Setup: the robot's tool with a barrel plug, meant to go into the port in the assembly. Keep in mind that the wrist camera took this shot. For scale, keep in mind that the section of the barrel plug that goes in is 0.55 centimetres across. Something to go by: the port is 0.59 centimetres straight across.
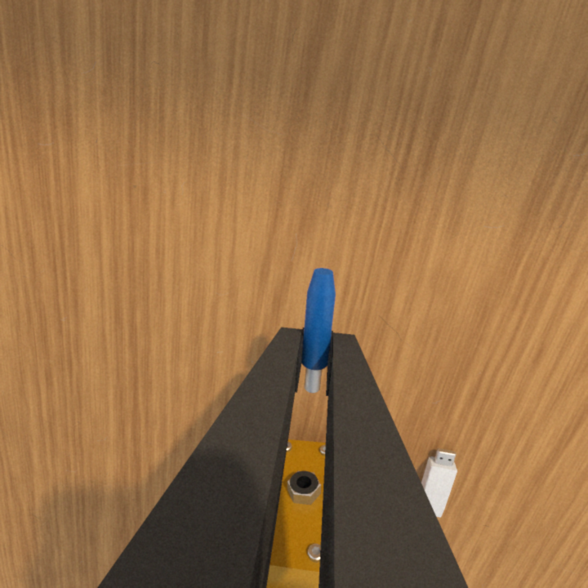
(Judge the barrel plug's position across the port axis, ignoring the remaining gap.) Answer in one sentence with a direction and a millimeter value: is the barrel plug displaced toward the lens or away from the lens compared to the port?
It is displaced 1.1 mm toward the lens.
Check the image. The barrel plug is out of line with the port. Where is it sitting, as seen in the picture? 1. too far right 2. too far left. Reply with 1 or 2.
1
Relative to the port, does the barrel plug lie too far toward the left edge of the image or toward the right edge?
It lies too far toward the right edge.
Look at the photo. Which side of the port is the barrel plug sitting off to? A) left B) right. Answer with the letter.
B
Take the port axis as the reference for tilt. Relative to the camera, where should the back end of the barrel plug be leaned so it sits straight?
Away from the camera
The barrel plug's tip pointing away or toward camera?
away
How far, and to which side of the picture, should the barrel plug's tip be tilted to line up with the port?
5° to the right
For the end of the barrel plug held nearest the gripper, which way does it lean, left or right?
right
